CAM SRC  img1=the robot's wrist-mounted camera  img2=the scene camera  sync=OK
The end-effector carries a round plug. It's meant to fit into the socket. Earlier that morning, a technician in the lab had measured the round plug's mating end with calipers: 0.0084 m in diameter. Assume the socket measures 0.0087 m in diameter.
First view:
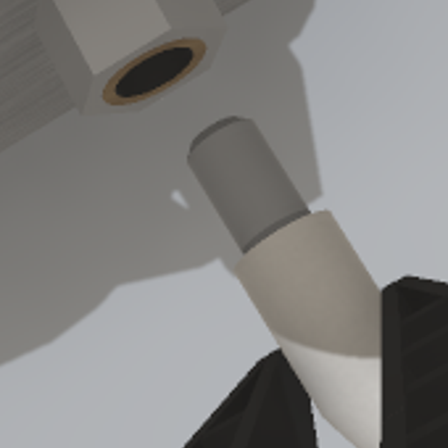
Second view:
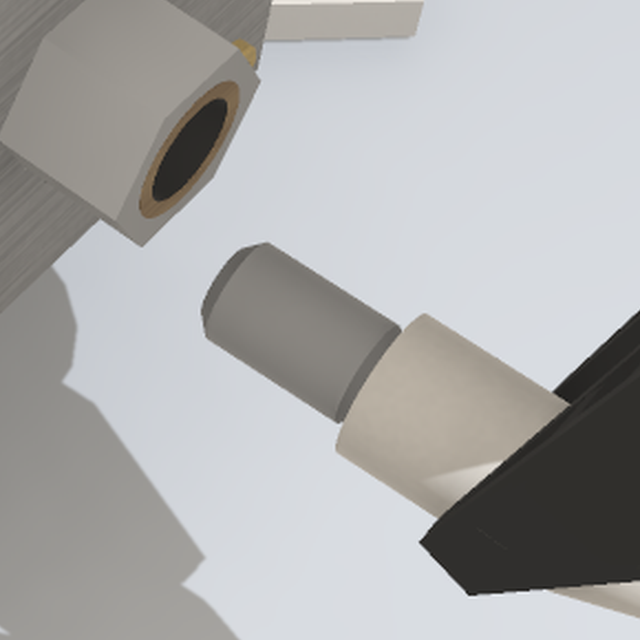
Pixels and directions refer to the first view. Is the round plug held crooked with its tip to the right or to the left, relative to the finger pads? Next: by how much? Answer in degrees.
Left, 3°
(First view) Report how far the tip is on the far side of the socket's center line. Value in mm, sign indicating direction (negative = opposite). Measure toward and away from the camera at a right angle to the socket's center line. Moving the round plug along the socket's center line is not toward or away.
13
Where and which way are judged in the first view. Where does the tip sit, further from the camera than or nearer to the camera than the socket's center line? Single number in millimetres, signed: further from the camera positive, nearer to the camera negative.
13
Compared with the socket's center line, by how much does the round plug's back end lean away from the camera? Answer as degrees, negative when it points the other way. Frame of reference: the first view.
1
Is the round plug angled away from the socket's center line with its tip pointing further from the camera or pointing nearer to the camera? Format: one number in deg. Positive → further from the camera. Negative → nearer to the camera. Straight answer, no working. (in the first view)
-1
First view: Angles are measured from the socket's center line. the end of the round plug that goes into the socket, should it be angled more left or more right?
right
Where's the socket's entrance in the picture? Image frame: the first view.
(154, 72)
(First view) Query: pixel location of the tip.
(214, 132)
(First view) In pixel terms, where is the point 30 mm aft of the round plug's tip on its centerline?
(362, 370)
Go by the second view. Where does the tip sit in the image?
(224, 281)
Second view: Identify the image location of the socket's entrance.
(189, 149)
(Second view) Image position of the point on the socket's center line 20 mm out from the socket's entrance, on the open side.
(419, 304)
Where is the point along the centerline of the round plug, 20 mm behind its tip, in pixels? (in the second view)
(452, 428)
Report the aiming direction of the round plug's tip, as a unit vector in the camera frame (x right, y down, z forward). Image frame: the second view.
[-0.80, -0.52, 0.29]
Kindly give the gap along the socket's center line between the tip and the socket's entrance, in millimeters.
4 mm
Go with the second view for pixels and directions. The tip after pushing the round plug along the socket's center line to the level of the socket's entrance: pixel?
(177, 249)
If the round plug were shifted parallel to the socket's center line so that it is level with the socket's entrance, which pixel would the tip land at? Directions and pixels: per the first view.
(195, 97)
